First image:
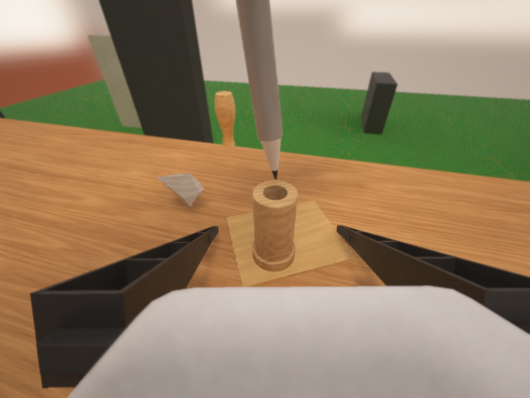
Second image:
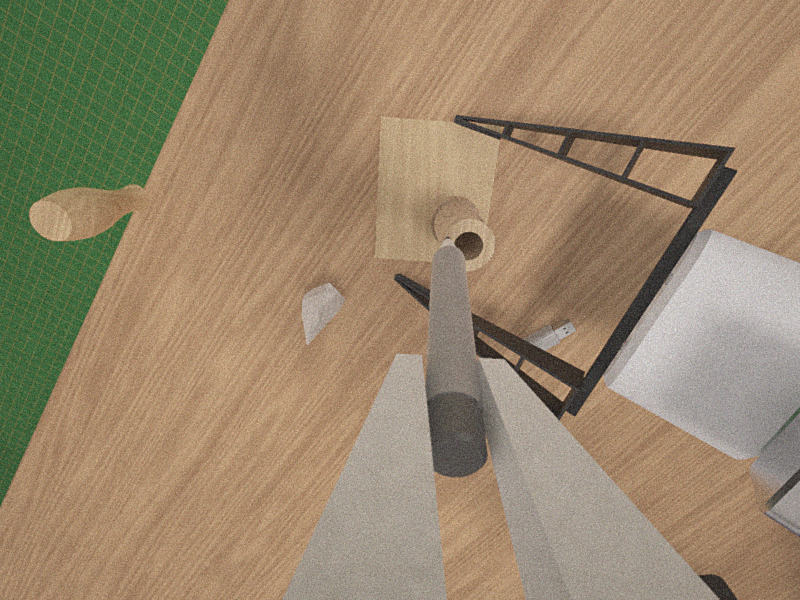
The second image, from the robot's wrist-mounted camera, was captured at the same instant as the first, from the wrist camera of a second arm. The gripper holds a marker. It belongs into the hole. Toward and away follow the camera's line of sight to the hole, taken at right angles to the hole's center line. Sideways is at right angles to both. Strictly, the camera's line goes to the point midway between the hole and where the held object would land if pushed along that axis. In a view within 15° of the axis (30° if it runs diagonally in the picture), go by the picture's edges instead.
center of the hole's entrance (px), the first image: (275, 192)
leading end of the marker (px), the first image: (275, 178)
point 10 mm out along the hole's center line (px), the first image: (275, 177)
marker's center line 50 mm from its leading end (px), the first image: (264, 88)
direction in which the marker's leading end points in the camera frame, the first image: [0.14, 0.80, 0.58]
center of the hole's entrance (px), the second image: (468, 246)
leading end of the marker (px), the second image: (447, 237)
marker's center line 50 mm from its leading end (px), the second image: (449, 287)
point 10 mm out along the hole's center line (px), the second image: (471, 252)
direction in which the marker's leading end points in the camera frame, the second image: [0.09, -0.49, 0.87]
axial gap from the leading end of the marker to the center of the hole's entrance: 2 mm
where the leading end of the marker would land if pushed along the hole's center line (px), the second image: (447, 236)
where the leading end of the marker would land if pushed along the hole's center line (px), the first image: (275, 181)
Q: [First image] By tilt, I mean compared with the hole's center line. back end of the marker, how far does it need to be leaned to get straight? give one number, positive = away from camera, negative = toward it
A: -2°
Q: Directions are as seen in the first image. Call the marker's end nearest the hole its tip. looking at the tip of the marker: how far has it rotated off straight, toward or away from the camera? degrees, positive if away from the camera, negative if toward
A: -2°
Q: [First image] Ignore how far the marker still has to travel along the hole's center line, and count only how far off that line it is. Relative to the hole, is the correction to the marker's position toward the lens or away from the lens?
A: Toward the lens
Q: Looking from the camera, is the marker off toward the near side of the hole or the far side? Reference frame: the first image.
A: Far side
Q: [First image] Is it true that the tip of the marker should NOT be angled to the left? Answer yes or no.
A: no
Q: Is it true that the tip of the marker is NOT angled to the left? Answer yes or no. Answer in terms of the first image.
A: yes
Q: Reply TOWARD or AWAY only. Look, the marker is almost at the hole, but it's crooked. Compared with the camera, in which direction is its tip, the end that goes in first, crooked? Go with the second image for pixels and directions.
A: TOWARD
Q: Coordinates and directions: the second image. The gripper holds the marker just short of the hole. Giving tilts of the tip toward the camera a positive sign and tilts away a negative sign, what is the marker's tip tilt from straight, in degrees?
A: +3°
